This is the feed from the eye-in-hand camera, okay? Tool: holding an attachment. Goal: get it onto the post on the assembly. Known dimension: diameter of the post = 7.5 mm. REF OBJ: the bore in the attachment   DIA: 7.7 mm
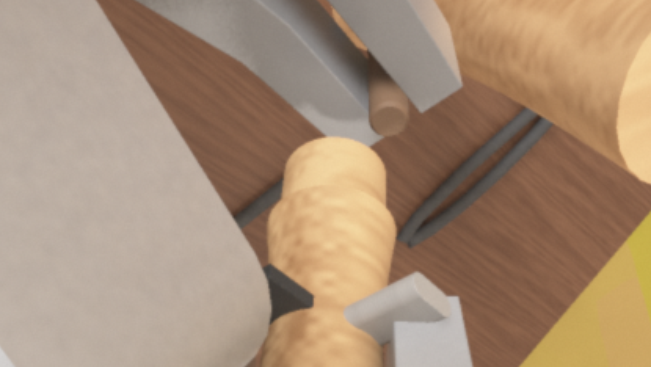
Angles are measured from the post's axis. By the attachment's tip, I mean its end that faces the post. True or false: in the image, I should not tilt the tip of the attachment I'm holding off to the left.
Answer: False

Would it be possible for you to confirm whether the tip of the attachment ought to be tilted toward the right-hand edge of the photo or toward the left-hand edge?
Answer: It ought to be tilted toward the left-hand edge.

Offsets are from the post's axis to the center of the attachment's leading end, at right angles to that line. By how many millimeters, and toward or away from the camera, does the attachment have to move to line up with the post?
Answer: 1.4 mm away from the camera.

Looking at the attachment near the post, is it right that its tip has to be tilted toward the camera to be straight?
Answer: No

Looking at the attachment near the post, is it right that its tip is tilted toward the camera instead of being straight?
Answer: Yes

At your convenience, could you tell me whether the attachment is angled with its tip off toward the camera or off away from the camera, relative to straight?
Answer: Toward

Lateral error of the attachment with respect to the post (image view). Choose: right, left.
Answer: Left

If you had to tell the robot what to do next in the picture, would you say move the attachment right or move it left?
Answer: I'd say move it right.
